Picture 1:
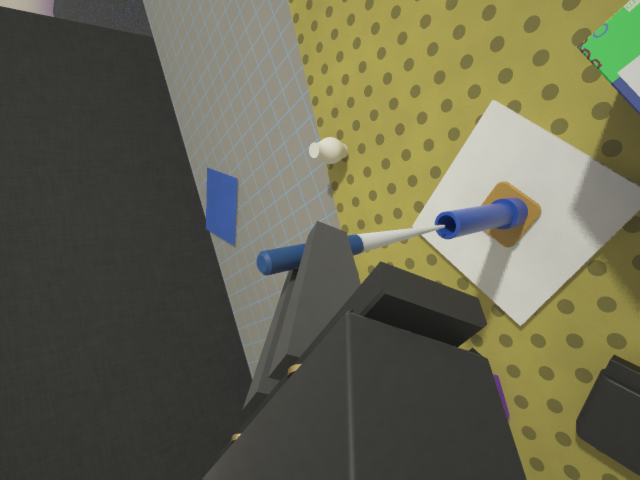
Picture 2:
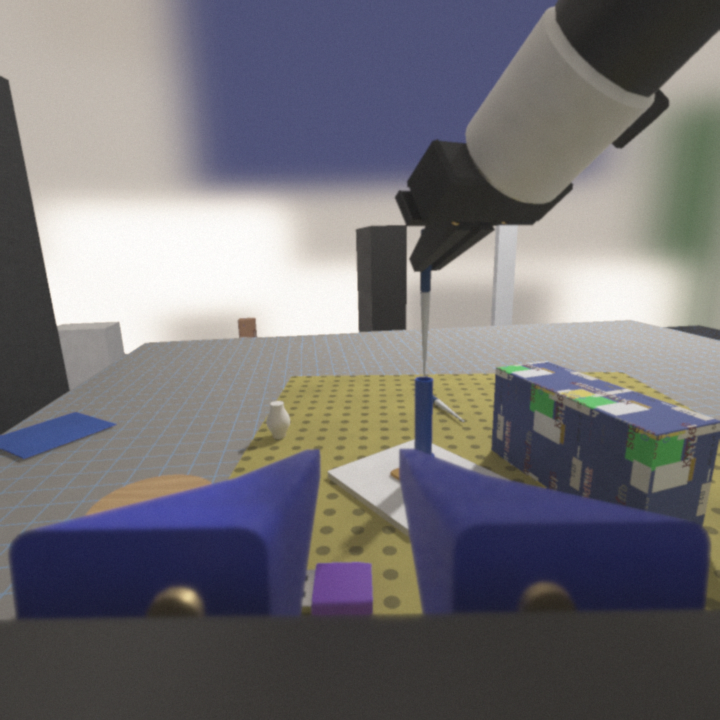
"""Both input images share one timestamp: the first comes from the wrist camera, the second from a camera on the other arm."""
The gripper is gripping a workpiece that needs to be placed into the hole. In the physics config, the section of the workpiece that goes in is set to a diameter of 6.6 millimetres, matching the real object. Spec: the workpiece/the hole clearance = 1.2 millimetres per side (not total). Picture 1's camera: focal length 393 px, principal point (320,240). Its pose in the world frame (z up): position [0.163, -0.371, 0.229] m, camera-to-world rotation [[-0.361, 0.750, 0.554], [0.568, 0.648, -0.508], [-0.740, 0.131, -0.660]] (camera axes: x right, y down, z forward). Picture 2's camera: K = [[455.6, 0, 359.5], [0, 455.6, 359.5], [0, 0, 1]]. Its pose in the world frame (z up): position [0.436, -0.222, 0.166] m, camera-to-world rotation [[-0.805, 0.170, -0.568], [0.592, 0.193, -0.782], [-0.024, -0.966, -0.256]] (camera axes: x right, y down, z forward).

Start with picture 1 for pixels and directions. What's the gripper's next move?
It's lined up and straight, so push it straight in.
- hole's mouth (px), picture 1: (446,225)
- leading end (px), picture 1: (443,226)
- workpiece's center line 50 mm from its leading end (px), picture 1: (366,242)
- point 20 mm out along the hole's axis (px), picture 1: (419,230)
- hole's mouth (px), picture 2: (424,378)
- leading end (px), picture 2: (424,375)
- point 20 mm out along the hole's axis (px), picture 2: (424,349)
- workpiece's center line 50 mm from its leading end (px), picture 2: (425,299)
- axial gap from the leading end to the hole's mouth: 2.7 mm
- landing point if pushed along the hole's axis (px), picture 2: (424,378)
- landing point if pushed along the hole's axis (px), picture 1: (446,225)
